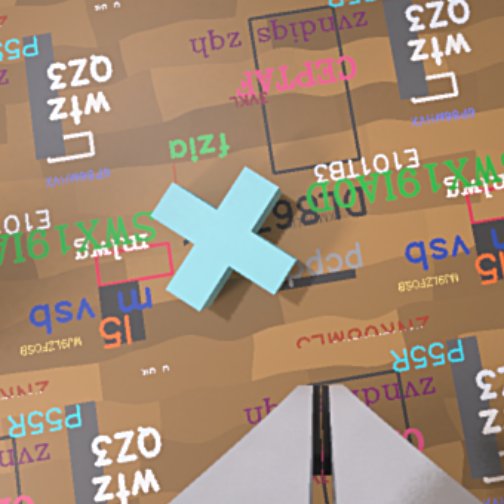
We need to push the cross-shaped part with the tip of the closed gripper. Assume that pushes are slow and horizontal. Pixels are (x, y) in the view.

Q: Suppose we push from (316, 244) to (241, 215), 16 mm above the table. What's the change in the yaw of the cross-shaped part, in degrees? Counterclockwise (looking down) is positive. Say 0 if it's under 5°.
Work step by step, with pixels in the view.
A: In the view, it goes mostly left.
The center of mass is at (227, 238).
The push's line passes above the center of mass.
Pushing left, above the center of mass, turns it counterclockwise.
Answer: 15
